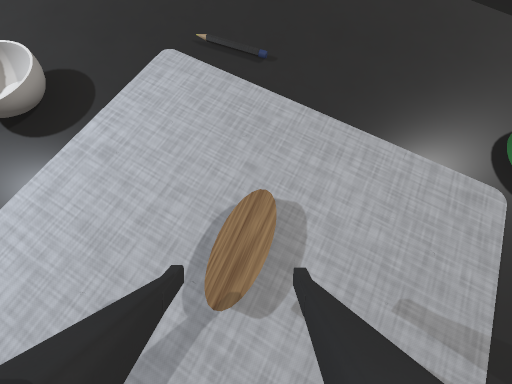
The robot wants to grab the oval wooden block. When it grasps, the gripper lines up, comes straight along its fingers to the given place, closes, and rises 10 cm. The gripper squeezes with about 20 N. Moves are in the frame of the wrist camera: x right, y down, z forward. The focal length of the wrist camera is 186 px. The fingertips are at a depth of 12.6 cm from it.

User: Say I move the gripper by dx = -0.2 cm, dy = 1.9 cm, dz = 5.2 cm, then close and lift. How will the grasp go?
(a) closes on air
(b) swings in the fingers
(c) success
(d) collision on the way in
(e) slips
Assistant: c
